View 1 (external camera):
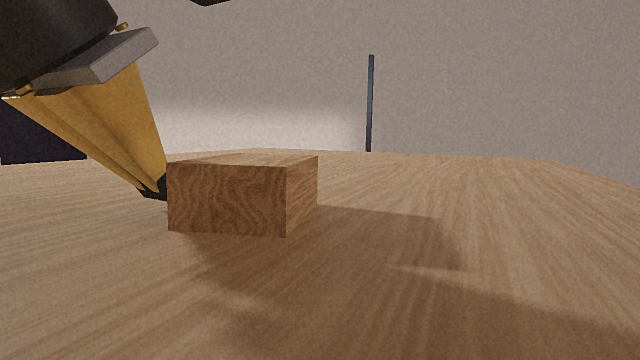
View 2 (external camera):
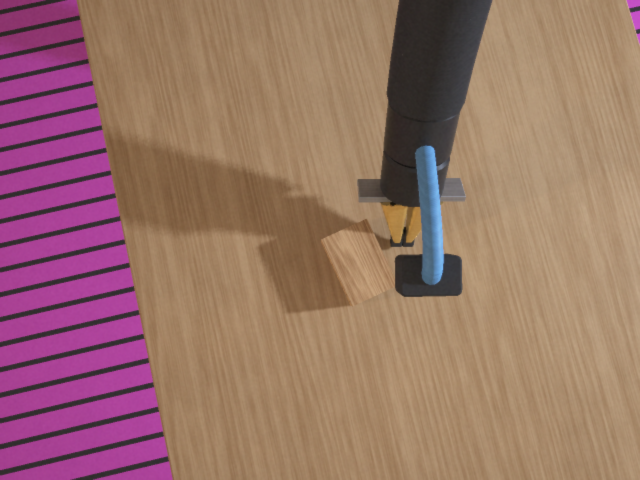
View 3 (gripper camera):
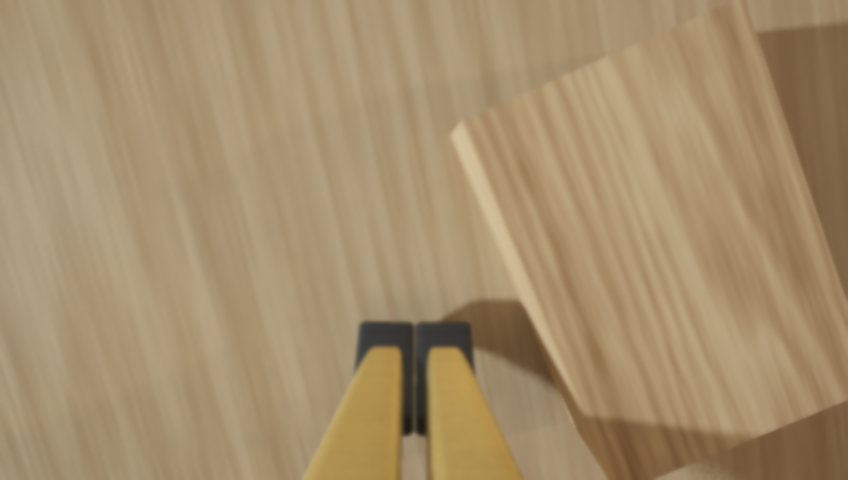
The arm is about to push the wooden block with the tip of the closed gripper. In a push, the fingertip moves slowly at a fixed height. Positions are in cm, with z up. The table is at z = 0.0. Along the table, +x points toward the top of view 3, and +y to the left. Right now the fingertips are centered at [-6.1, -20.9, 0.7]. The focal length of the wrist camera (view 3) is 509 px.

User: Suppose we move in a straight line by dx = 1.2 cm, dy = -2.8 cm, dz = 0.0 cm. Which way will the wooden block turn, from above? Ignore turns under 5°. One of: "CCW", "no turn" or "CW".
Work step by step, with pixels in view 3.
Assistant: The push goes from [415, 333] to [562, 271].
In view 3, it goes mostly right.
The center of mass is at [641, 248]. Projected to the push's height, it's at [629, 244].
The push's line passes through the center of mass.
Pushing right, through the center of mass, slides it with almost no turn.
Answer: no turn

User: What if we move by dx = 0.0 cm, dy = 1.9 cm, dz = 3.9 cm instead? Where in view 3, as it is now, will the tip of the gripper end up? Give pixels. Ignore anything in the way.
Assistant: [245, 437]
